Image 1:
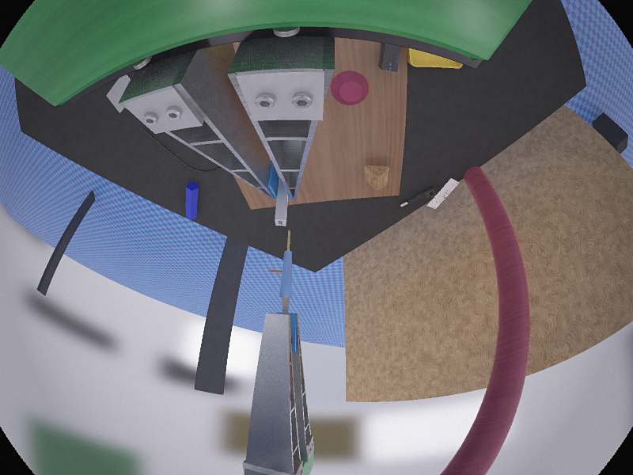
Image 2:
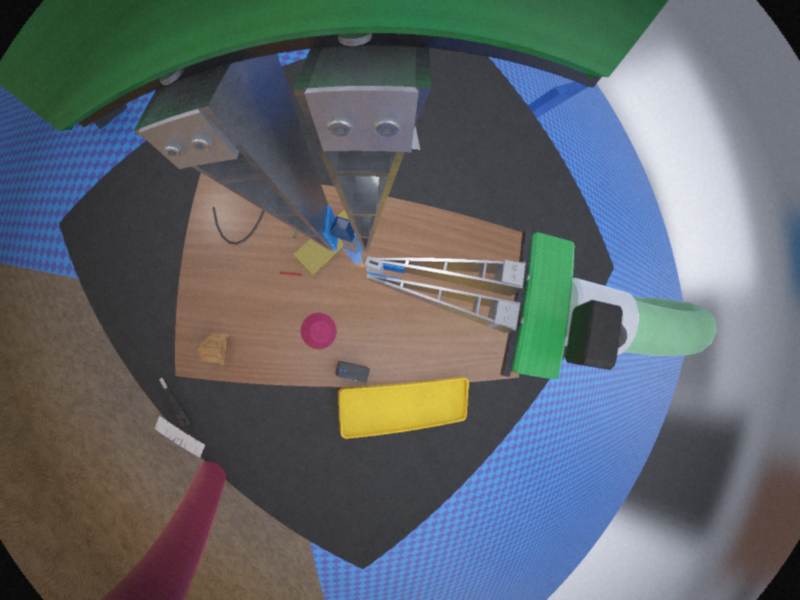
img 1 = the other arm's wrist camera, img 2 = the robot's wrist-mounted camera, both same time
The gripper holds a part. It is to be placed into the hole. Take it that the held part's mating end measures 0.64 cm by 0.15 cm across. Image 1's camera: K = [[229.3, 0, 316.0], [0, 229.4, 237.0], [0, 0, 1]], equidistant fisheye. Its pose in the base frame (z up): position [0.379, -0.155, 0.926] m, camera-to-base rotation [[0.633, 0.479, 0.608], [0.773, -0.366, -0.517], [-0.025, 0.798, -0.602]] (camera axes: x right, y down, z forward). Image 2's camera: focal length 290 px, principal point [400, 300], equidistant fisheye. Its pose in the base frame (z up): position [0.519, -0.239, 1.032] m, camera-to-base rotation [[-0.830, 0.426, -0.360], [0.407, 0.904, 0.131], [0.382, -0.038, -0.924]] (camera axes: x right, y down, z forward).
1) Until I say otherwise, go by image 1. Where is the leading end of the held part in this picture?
[289, 231]
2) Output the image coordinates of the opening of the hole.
[280, 222]
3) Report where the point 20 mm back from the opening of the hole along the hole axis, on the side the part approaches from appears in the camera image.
[278, 253]
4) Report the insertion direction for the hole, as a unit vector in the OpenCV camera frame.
[0.03, -0.96, 0.28]
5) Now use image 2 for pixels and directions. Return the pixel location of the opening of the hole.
[373, 262]
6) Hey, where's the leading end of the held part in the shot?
[359, 265]
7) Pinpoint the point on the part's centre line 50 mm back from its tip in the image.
[350, 243]
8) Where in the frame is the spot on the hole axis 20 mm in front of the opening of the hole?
[372, 255]
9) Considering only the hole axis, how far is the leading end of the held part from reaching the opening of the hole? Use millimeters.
2.8 mm
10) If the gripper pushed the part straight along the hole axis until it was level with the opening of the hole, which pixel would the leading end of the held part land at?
[359, 266]
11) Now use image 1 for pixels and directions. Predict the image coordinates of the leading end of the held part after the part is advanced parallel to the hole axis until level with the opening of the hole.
[289, 227]
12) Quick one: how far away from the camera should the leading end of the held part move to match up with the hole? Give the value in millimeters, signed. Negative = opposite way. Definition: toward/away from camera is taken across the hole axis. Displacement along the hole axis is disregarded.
-8.6
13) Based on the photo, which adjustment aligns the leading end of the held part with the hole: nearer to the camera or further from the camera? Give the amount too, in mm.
Nearer, 8.6 mm
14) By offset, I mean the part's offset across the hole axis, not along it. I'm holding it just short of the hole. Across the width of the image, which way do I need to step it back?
To the left.
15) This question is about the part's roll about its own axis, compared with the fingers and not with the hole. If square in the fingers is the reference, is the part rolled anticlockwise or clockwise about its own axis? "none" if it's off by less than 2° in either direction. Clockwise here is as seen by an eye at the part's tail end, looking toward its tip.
Clockwise
